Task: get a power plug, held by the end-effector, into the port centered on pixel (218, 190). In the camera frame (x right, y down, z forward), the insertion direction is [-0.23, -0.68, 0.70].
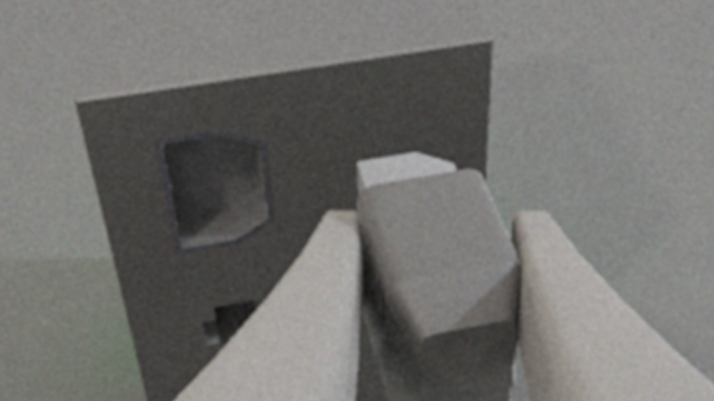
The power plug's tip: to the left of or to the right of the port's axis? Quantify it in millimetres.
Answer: 26.2 mm right
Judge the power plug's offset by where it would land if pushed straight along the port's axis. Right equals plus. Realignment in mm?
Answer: -26.2 mm
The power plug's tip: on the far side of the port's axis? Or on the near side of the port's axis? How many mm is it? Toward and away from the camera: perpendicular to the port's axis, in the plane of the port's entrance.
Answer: 0.2 mm to the near side
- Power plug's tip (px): [406, 208]
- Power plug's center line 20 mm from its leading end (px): [441, 306]
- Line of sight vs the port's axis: 41.4 degrees
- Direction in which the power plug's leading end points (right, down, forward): [-0.23, -0.67, 0.70]
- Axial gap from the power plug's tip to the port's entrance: 15.0 mm
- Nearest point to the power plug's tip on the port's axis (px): [232, 258]
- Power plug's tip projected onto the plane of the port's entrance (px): [383, 144]
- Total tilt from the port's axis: 0.2 degrees
